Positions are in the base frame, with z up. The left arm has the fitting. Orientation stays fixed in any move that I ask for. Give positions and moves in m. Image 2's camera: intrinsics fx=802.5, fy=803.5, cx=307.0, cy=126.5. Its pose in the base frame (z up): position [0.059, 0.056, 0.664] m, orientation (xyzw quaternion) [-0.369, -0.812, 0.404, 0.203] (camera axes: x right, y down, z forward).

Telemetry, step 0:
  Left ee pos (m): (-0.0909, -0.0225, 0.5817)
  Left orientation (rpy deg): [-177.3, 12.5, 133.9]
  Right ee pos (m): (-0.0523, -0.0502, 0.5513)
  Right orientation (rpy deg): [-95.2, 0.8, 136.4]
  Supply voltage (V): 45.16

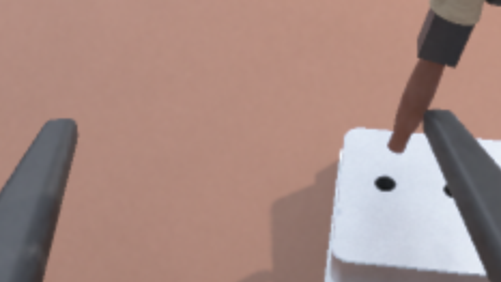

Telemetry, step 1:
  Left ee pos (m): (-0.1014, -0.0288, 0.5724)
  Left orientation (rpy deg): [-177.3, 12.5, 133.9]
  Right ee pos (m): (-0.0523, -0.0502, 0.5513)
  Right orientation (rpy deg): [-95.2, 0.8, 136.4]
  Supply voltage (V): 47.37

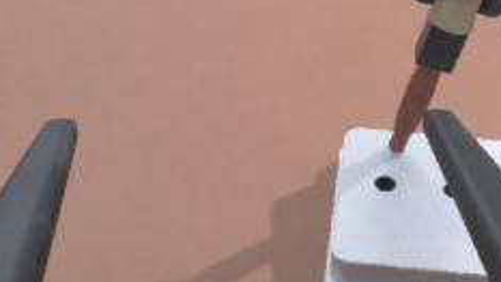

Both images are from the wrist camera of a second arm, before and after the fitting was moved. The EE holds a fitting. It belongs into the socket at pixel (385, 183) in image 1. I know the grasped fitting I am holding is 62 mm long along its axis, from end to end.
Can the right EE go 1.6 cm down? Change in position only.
(0.0000, 0.0000, -0.0160)
